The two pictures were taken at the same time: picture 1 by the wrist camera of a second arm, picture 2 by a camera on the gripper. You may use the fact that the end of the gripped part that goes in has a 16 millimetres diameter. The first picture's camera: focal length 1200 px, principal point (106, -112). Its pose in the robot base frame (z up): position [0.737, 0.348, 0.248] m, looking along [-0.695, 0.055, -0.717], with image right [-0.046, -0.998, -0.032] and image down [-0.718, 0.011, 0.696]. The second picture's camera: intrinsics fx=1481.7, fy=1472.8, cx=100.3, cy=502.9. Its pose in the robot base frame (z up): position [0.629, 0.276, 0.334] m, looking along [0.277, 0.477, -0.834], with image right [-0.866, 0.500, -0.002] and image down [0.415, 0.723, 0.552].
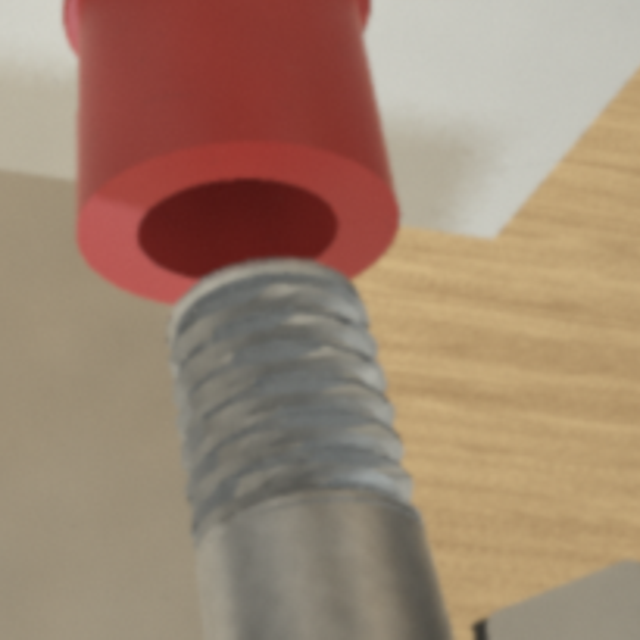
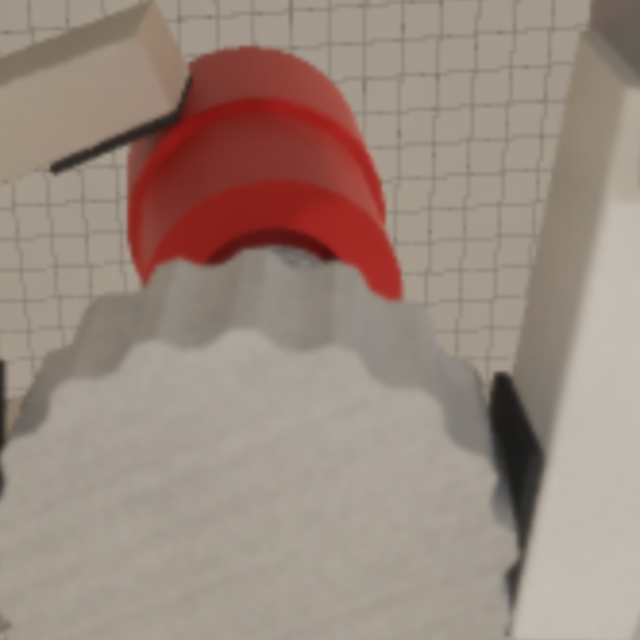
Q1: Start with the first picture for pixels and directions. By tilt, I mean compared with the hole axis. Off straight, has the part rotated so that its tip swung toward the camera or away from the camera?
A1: Away from the camera

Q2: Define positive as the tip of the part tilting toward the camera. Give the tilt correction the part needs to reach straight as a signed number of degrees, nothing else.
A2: 6

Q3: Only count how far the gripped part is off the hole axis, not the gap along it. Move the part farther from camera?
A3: No

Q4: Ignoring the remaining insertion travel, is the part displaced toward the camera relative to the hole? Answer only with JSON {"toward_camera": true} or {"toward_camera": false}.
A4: {"toward_camera": false}

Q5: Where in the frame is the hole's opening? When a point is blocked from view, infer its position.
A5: (237, 233)

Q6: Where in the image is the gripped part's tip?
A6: (263, 313)

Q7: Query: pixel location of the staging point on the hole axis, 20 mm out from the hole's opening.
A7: (261, 489)

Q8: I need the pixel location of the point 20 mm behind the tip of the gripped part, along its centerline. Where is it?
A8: (317, 584)

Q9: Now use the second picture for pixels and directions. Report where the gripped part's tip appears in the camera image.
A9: (274, 318)

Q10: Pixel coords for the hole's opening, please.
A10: (271, 305)

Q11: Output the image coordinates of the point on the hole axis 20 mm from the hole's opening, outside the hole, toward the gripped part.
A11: (288, 394)

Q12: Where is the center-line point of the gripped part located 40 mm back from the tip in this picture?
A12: (246, 535)

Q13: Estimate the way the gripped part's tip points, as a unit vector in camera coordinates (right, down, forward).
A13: [0.15, -0.51, 0.84]

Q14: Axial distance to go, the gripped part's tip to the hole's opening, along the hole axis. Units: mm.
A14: 6.8 mm

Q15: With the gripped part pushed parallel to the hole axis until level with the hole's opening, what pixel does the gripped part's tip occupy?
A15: (269, 290)

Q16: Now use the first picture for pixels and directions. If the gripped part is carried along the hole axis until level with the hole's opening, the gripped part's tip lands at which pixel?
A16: (255, 236)
